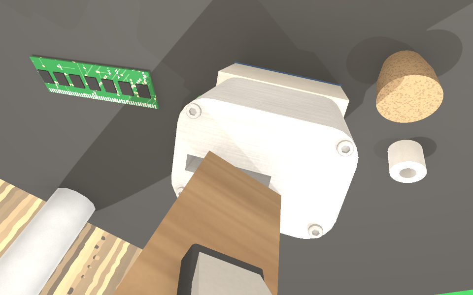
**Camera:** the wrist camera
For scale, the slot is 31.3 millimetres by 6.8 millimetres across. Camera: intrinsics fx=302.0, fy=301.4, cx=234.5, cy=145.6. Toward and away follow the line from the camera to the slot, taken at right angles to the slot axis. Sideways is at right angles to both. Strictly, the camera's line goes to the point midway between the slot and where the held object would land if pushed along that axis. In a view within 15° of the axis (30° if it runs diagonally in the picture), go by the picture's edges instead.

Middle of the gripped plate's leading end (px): (241, 178)
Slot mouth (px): (226, 173)
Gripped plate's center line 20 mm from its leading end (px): (231, 208)
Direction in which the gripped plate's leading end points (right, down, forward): [0.16, -0.35, 0.92]
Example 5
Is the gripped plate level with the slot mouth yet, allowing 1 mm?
Yes
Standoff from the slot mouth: 0.0008 m
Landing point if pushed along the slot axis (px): (241, 177)
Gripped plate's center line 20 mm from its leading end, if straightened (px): (228, 209)
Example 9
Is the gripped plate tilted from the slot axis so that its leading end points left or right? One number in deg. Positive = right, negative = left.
-2.5
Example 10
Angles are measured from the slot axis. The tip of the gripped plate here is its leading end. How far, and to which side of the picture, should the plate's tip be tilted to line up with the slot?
2.5° to the right
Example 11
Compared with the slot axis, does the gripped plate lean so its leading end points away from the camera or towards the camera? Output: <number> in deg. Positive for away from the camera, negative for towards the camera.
1.7
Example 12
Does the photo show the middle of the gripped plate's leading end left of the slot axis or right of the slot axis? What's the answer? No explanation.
Right
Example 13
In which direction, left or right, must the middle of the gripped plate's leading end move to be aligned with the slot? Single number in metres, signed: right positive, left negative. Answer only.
-0.0056
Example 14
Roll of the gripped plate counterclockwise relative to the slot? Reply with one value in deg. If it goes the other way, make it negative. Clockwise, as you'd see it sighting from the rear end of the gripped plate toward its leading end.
-20.5
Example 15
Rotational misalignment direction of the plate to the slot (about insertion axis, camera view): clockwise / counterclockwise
clockwise
